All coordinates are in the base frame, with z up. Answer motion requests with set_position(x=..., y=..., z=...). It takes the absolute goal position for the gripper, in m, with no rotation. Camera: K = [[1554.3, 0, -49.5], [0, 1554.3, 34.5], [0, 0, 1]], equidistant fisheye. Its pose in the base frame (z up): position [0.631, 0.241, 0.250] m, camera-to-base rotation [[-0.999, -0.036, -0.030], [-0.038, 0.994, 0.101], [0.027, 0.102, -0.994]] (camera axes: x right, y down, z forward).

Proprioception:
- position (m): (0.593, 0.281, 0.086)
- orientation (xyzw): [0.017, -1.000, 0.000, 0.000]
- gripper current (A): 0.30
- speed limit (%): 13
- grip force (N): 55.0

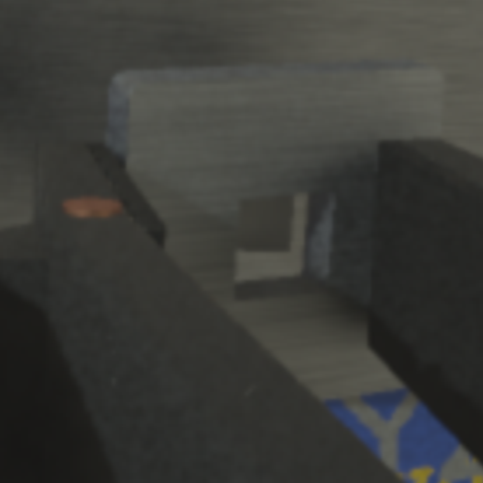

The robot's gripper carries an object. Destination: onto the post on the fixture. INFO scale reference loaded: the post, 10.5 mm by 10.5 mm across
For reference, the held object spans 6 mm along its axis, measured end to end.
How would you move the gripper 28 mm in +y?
set_position(x=0.593, y=0.309, z=0.086)
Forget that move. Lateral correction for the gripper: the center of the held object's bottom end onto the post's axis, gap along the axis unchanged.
set_position(x=0.593, y=0.280, z=0.086)
